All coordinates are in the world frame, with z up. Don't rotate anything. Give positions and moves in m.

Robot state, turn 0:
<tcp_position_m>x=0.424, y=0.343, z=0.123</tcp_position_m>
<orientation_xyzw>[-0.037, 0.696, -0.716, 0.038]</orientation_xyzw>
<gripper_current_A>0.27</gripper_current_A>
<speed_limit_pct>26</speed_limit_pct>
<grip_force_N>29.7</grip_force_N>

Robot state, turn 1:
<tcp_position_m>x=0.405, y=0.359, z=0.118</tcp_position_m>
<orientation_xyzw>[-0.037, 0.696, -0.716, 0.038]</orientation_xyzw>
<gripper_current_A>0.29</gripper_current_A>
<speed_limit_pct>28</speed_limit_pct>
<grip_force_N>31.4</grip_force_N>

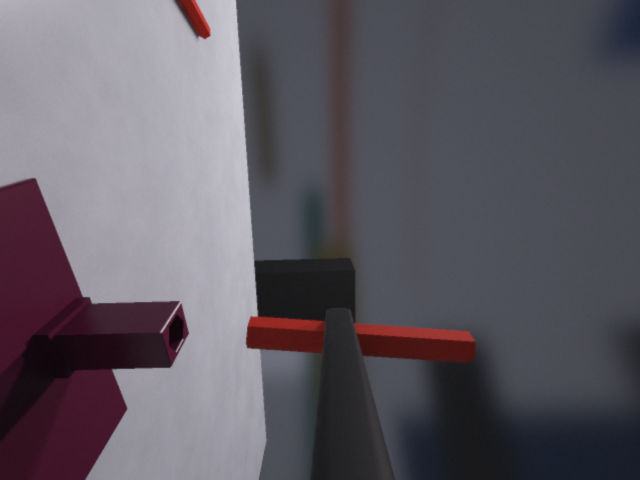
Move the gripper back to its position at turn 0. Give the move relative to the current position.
x=0.019, y=-0.016, z=0.005

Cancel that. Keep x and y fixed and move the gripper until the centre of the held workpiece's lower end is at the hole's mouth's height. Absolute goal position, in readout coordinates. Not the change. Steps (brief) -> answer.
Now at x=0.405, y=0.359, z=0.118
Move by x=0.000, y=0.000, z=-0.030
x: 0.405 + 0.000 = 0.405
y: 0.359 + 0.000 = 0.359
z: 0.118 - 0.030 = 0.088
Final answer: x=0.405, y=0.359, z=0.088

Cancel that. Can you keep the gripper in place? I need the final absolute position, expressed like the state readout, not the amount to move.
x=0.405, y=0.359, z=0.118
